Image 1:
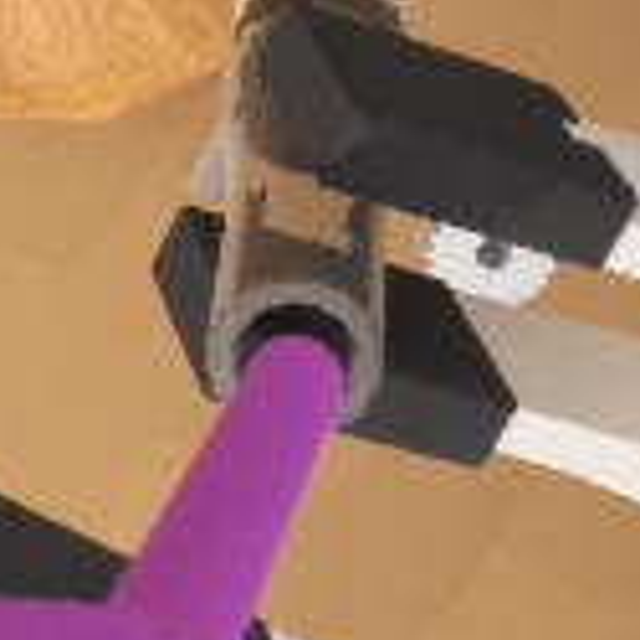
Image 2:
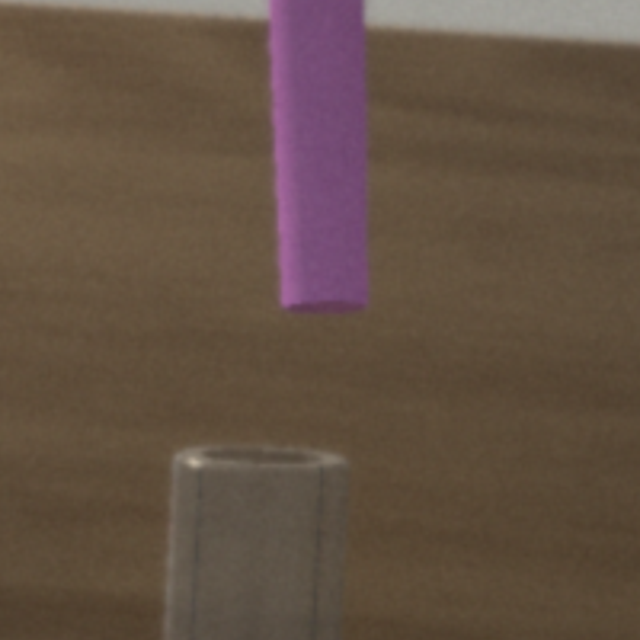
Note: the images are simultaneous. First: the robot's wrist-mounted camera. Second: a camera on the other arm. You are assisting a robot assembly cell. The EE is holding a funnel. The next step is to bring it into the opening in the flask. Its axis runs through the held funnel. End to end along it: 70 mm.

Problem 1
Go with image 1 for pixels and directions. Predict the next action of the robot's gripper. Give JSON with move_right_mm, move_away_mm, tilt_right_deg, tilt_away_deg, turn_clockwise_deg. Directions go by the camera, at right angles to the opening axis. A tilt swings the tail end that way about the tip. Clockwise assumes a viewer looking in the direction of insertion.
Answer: {"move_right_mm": -0.3, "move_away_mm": 4.8, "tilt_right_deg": 11, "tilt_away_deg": 0, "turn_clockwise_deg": 0}
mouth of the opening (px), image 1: (295, 360)
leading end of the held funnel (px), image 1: (297, 378)
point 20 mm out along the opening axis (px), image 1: (285, 489)
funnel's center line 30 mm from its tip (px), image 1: (190, 591)
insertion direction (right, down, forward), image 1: [0.07, -0.35, 0.94]
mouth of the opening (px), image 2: (262, 455)
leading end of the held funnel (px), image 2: (325, 307)
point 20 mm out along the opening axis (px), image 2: (274, 208)
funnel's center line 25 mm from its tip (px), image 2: (317, 16)
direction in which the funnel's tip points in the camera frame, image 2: [0.03, 0.98, -0.17]
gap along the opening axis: 12.2 mm
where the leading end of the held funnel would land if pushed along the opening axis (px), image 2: (317, 456)
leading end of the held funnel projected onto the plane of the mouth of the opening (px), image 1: (302, 305)
